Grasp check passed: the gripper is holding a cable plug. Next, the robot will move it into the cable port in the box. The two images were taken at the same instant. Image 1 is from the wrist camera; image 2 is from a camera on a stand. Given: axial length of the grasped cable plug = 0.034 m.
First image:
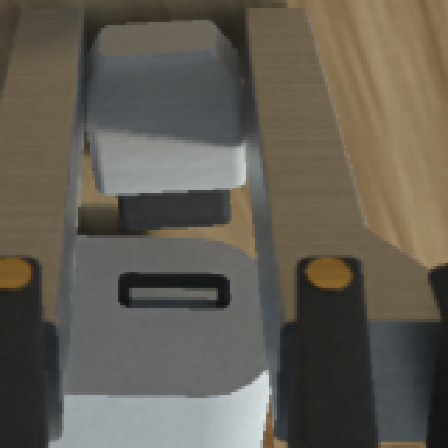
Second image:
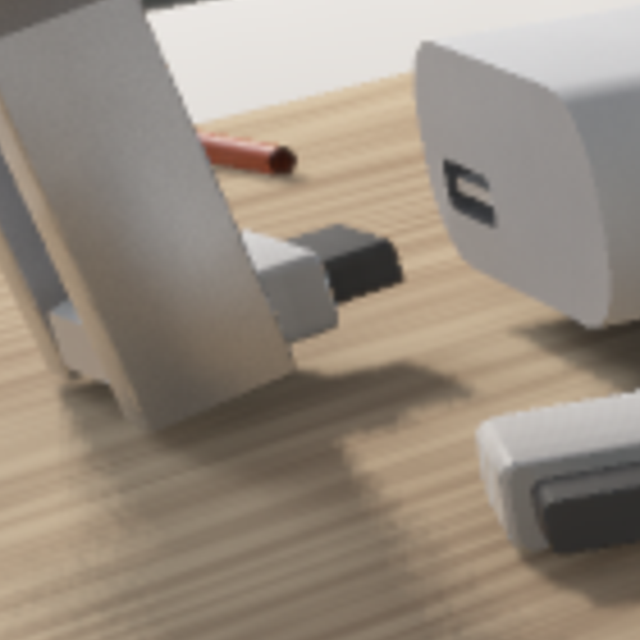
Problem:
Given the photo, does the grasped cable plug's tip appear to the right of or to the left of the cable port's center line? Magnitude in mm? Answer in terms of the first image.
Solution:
0.4 mm left

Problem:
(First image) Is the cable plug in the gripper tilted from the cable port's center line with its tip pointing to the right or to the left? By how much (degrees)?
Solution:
7° right

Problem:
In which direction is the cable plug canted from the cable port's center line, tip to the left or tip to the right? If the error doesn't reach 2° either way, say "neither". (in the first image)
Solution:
right

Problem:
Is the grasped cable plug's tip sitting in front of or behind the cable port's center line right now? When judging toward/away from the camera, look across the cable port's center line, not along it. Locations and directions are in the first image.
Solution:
behind

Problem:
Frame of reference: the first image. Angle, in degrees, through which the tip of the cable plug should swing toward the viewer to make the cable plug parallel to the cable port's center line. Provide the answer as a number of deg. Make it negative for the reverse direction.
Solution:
-6

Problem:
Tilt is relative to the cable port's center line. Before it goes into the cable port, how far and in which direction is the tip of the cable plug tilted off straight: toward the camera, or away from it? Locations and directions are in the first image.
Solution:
6° toward the camera

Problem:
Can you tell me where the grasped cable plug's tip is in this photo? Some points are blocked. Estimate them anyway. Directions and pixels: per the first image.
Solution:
[175, 215]

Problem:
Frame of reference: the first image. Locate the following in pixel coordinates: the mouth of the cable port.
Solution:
[173, 290]

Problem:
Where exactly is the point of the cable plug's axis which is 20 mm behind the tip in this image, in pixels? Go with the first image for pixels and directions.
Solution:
[165, 115]

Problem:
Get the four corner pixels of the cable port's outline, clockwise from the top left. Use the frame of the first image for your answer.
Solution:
[117, 271], [229, 274], [231, 309], [116, 307]

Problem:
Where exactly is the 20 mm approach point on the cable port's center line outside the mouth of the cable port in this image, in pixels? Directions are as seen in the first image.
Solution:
[179, 208]

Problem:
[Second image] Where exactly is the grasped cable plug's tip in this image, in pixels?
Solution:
[371, 252]

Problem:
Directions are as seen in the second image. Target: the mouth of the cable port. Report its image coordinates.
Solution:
[469, 193]

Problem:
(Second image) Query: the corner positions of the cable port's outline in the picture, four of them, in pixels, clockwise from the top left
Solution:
[441, 156], [488, 178], [498, 231], [450, 208]

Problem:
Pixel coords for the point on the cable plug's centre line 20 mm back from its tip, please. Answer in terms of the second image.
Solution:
[204, 307]

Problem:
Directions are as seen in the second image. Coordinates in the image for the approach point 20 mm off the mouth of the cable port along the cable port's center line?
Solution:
[295, 226]

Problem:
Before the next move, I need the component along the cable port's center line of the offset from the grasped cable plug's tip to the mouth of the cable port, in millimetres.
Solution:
12.3

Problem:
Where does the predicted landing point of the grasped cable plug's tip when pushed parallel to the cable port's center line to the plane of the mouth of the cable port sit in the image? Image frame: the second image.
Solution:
[476, 231]

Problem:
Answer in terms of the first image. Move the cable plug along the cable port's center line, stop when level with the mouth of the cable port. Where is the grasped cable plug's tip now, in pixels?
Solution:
[172, 264]

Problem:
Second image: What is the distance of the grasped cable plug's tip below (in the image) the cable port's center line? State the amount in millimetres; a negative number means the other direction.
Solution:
4.6

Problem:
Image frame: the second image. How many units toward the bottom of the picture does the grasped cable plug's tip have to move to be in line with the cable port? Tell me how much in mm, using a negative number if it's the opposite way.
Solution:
-4.6
